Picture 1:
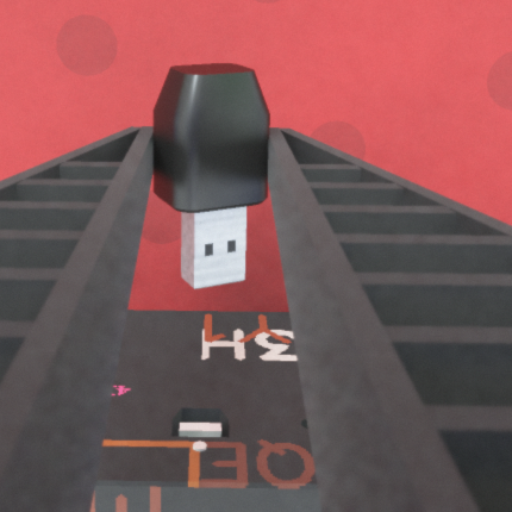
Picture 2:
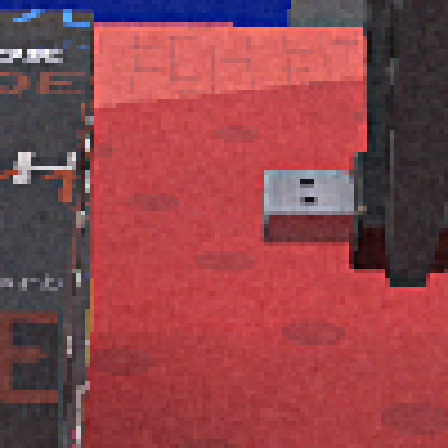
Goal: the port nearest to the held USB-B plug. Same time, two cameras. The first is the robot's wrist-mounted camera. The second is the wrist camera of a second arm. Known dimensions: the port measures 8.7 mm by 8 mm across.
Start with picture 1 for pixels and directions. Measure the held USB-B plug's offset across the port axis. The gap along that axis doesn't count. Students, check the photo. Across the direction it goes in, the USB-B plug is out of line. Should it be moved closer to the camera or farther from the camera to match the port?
Farther
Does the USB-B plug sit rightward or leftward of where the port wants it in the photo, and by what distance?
Rightward, 1.0 mm
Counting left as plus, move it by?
1.0 mm
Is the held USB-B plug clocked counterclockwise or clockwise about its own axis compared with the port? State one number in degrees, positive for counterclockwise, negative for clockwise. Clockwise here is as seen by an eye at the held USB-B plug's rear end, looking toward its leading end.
+25
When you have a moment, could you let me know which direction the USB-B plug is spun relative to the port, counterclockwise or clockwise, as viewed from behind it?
Counterclockwise
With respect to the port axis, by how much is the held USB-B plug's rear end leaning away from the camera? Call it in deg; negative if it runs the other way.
0
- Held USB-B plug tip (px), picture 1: (208, 276)
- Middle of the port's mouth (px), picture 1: (200, 422)
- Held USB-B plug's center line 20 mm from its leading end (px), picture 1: (210, 143)
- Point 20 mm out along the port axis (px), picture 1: (201, 302)
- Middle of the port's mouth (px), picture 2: (83, 214)
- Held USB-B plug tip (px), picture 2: (263, 210)
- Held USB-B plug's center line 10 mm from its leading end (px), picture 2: (337, 211)
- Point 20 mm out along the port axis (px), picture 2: (229, 216)
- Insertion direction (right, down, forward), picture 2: [-1.00, -0.02, 0.07]
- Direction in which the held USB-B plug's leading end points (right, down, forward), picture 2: [-1.00, -0.02, 0.07]
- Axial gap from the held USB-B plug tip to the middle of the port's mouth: 24.6 mm
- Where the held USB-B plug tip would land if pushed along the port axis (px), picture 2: (83, 207)
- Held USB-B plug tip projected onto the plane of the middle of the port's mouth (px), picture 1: (206, 426)
